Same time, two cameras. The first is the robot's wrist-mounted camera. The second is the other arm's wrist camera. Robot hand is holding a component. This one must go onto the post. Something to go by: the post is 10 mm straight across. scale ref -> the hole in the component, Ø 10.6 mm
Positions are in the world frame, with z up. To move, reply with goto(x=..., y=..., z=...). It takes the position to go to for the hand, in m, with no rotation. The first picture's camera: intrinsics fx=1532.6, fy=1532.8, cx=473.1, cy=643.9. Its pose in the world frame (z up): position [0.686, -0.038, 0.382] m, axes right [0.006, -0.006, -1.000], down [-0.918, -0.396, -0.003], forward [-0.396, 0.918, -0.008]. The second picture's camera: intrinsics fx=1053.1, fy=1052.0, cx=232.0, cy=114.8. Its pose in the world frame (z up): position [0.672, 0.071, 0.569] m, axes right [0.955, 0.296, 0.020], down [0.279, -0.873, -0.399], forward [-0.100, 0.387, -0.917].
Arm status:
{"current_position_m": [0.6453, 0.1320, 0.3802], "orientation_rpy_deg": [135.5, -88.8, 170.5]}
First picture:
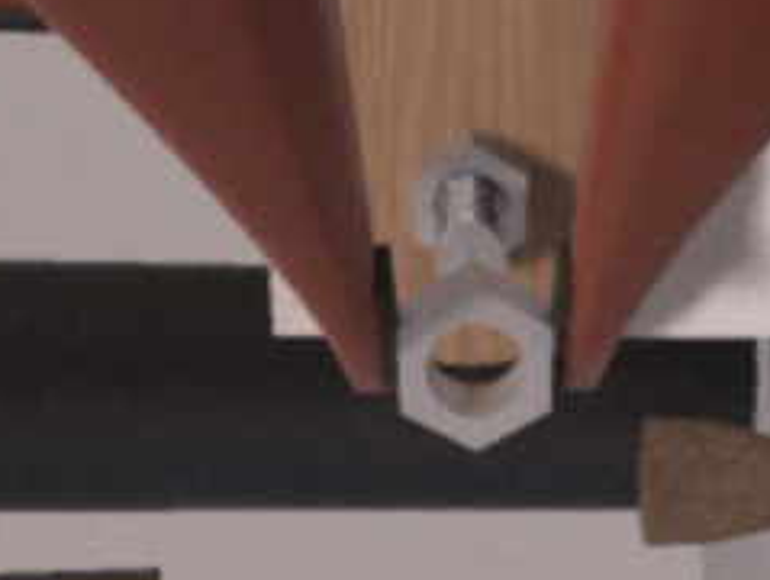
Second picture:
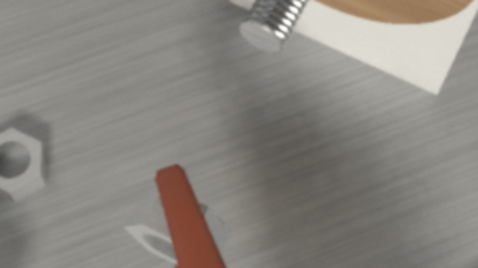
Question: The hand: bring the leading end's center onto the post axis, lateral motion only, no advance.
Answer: goto(x=0.6415, y=0.1326, z=0.3805)
